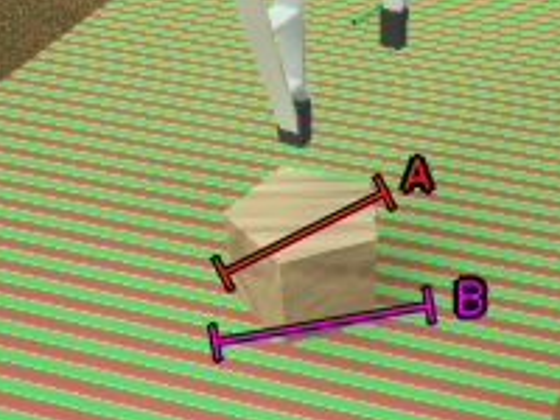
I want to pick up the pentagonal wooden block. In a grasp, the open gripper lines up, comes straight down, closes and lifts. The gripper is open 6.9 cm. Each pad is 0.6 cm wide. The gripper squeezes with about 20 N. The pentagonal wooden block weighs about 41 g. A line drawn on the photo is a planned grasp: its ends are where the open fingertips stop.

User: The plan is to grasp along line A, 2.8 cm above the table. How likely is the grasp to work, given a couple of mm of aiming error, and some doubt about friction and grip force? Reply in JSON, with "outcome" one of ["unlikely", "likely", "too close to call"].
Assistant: {"outcome": "likely"}
